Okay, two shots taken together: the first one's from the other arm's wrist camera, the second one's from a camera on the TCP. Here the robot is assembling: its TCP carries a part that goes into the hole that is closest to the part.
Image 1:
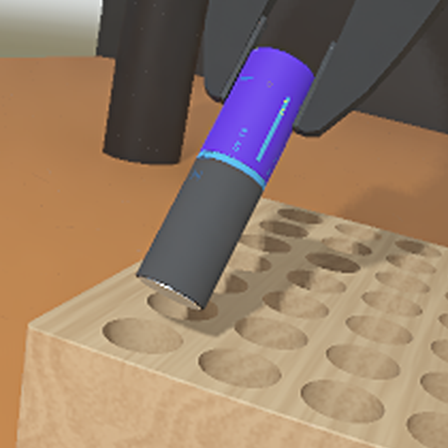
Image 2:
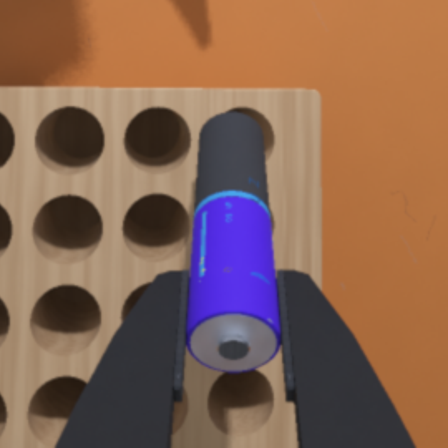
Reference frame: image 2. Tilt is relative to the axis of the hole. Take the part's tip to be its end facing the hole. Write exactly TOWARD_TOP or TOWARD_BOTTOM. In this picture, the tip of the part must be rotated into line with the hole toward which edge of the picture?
TOWARD_BOTTOM
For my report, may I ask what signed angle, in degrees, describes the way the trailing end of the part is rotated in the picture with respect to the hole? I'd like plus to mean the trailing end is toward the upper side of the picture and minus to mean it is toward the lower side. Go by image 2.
-32°
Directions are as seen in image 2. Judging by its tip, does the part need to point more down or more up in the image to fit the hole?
down
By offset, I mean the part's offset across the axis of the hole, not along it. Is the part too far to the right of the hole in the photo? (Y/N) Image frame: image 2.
N
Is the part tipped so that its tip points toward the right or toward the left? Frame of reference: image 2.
Its tip points toward the right.
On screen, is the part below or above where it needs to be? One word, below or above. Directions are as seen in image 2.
above
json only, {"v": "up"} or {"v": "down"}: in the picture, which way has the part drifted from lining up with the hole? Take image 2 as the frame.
{"v": "up"}
